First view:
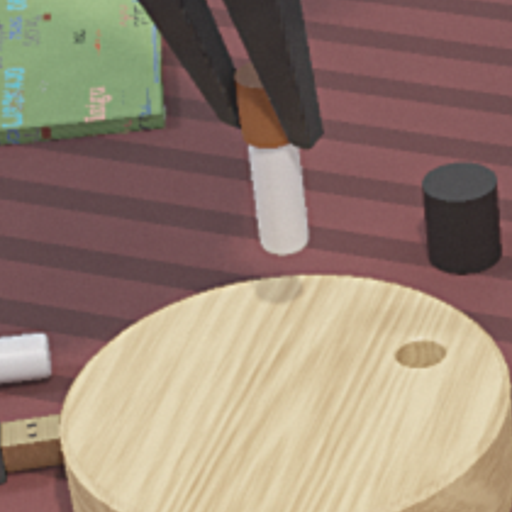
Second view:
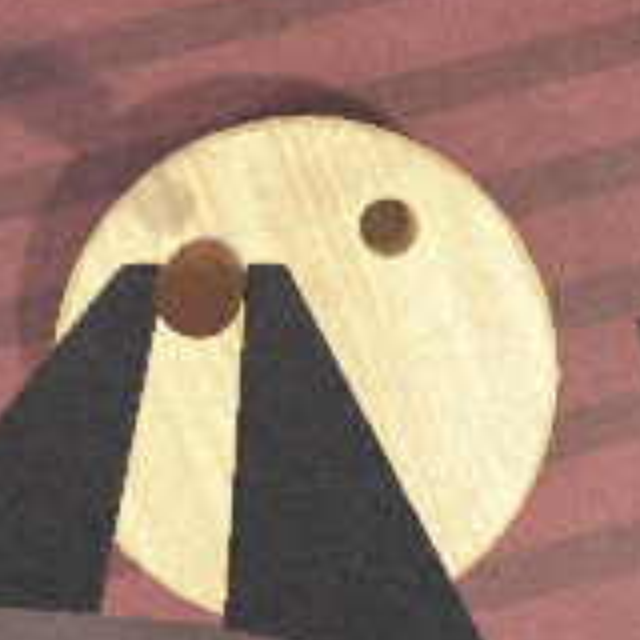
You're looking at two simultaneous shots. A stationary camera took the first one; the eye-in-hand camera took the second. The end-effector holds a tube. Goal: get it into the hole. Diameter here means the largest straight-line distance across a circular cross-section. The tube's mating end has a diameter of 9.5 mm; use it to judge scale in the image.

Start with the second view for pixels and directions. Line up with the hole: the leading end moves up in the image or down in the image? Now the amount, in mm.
up, 4 mm

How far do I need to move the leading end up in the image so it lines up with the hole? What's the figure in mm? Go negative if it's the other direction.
+4

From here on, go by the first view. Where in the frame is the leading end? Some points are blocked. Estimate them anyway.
(285, 242)

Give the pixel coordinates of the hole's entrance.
(420, 352)

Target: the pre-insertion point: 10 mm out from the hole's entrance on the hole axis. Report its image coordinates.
(416, 311)

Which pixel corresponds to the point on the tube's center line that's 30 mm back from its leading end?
(269, 112)

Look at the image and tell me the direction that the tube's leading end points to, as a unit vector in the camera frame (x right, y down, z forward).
[0.00, 0.83, 0.56]

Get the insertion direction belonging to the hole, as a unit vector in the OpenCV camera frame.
[0.00, 0.83, 0.56]

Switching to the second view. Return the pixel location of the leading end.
(214, 260)

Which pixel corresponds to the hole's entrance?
(388, 227)

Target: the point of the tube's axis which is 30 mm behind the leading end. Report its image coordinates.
(202, 284)

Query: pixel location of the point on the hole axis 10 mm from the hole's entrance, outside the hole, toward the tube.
(393, 232)

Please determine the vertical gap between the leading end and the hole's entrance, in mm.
19 mm

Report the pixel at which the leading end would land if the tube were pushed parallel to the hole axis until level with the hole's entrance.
(220, 248)

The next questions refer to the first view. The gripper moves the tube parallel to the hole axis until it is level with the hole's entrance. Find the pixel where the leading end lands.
(294, 320)
